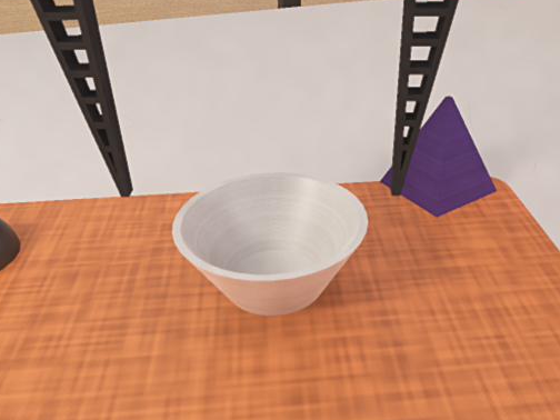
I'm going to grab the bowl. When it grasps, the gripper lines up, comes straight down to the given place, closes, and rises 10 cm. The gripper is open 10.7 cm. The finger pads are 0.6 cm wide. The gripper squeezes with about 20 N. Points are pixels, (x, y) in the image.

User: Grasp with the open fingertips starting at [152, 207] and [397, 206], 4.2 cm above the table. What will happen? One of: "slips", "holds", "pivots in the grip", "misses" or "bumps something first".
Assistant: misses
